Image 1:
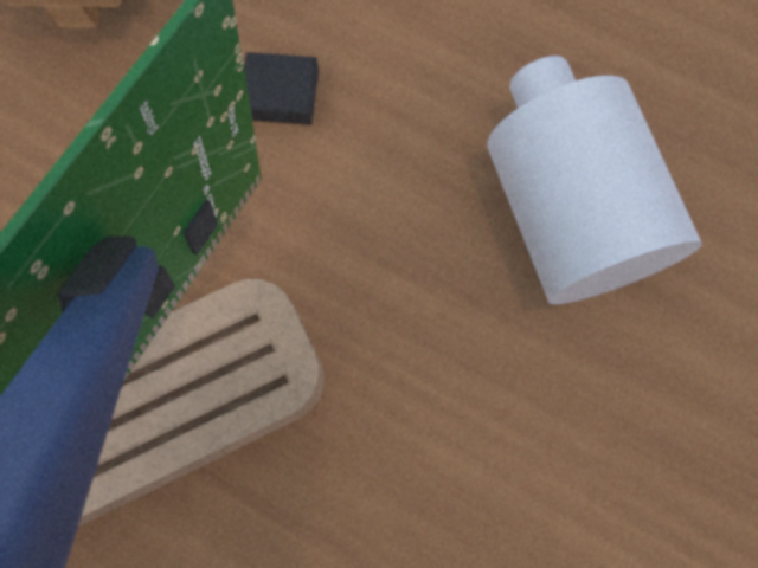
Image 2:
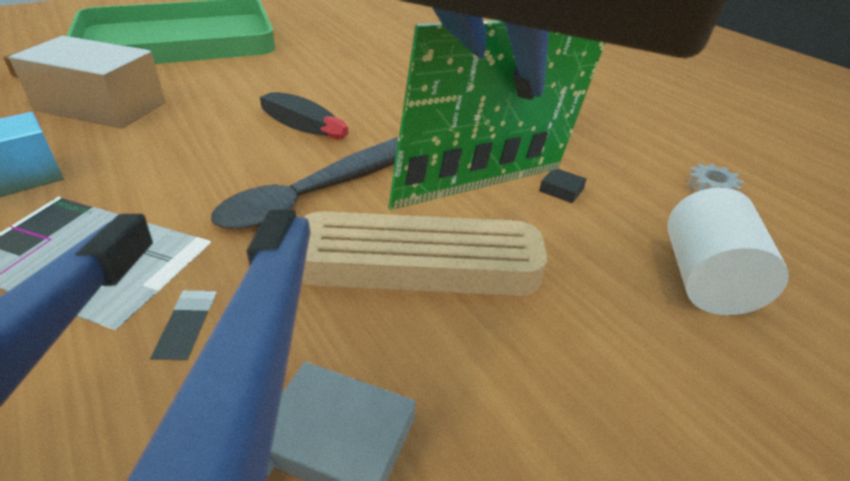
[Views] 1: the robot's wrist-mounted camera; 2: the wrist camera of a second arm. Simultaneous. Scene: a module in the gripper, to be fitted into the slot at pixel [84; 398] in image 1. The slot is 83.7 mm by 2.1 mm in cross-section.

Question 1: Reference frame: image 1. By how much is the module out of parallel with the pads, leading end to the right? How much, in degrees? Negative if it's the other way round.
-5

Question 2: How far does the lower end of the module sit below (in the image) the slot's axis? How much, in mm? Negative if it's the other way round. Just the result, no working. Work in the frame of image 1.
-13.0

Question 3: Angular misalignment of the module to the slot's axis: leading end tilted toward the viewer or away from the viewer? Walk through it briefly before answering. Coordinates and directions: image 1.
Leading end at (141, 349)
50 mm back along its center line: (53, 261)
If it were straight, that would be at (7, 283)
The difference has a component of 31.0 px toward the viewer
At about 7.52 px/mm, that's 31.0 / 7.52 = 4.1 mm
Its rear end leans asin(4.1 / 50) = 5° that way, so its leading end points away from the viewer
Answer: Away

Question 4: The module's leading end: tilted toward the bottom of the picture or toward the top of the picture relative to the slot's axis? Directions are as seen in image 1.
Down

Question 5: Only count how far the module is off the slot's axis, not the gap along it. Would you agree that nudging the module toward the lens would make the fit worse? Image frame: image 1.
Yes

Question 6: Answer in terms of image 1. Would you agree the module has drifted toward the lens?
Yes

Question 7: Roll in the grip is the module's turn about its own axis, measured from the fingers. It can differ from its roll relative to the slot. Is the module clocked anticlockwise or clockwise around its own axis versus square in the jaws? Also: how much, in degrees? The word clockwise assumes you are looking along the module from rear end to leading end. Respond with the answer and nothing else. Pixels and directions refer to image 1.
Clockwise, 30°

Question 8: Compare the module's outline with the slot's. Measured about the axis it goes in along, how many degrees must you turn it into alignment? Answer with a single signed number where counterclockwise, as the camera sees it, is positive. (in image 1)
-35 degrees

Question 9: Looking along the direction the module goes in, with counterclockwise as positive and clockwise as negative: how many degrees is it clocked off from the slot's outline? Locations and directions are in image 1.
35°

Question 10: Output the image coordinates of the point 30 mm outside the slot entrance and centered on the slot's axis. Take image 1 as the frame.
(16, 382)

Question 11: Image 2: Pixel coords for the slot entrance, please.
(423, 229)

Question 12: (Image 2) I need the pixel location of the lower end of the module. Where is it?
(481, 186)

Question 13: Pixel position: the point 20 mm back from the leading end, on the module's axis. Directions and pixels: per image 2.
(494, 141)

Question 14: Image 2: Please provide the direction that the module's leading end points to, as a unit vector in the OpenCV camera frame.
[-0.16, 0.76, 0.63]

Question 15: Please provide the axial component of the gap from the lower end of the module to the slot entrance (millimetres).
24.7 mm

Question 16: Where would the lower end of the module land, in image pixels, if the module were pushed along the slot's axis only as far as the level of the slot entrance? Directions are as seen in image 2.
(475, 236)

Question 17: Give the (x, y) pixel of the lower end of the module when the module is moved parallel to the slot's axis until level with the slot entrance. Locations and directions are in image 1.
(178, 367)

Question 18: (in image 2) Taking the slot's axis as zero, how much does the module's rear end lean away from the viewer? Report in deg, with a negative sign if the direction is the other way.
1

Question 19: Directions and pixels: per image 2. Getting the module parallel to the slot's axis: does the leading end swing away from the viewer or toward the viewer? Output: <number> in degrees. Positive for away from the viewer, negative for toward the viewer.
1
